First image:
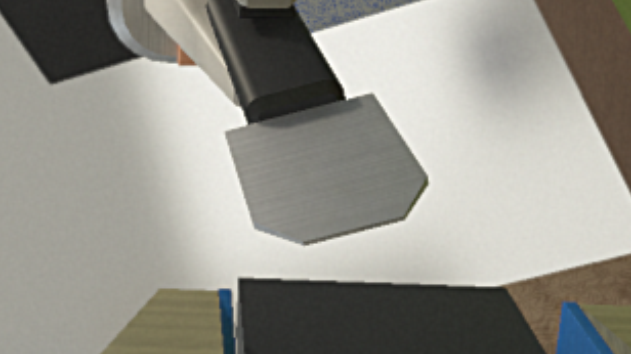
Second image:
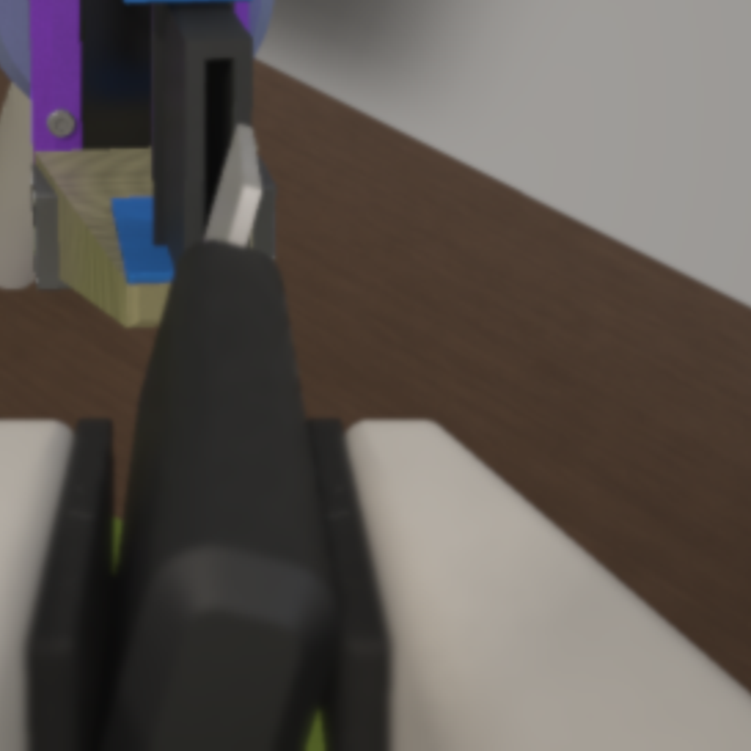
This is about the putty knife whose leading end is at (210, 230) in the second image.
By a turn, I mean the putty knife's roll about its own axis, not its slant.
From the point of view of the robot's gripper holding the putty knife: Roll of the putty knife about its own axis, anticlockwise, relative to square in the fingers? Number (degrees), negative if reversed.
-15.3

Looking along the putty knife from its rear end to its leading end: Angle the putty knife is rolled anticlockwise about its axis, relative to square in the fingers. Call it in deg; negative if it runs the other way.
-15.3

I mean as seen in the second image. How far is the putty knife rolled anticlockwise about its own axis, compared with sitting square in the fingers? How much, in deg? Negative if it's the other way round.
-15.3
